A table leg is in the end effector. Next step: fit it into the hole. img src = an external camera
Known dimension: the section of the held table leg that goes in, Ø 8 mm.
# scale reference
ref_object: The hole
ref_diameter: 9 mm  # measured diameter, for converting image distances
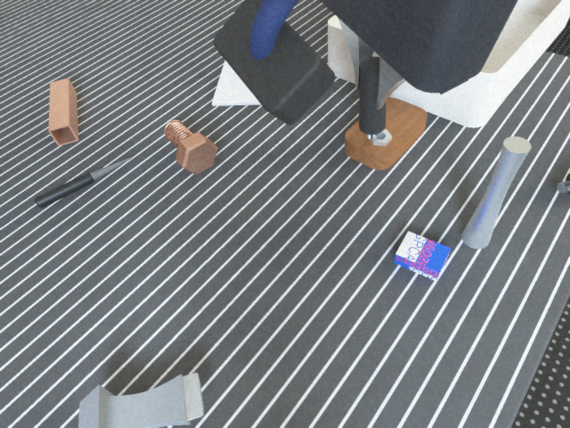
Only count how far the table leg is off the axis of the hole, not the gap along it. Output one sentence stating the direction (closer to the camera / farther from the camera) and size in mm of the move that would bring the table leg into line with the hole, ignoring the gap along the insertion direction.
Move it 2.8 mm farther from the camera.

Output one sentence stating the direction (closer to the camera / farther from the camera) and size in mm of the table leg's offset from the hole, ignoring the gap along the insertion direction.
The table leg is 2.8 mm closer to the camera.

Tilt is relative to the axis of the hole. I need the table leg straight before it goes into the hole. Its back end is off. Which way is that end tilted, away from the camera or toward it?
Toward the camera.

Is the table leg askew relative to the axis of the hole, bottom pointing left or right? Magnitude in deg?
Right, 3°

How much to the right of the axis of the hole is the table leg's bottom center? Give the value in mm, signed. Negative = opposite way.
-6.7
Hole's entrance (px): (380, 135)
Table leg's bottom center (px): (371, 136)
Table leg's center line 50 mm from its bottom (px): (372, 86)
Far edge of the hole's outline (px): (380, 132)
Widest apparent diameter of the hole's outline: 11 px
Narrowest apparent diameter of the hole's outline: 7 px
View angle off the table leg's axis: 47°
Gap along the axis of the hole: 0.9 mm
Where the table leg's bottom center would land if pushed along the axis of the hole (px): (371, 137)
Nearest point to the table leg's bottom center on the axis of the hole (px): (380, 134)
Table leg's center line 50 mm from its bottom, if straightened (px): (376, 84)
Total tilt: 4°
